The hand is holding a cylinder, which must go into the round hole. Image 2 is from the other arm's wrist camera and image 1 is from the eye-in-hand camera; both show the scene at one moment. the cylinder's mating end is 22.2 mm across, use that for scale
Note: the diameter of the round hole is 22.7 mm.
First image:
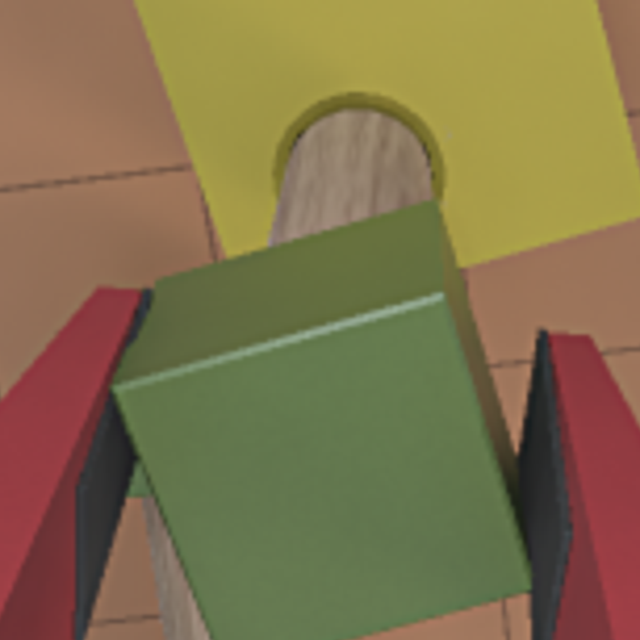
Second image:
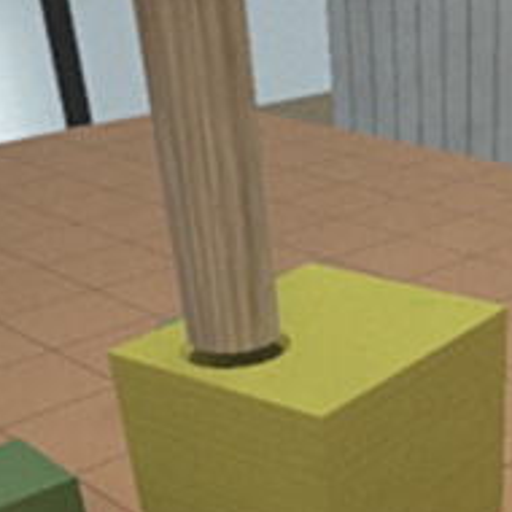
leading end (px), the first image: (358, 181)
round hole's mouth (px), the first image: (359, 177)
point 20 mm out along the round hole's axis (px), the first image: (355, 214)
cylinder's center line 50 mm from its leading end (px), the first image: (348, 287)
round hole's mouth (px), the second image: (235, 346)
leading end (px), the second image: (234, 334)
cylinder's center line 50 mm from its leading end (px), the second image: (203, 107)
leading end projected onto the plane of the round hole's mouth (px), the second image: (235, 346)
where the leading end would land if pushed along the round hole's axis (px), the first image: (359, 176)
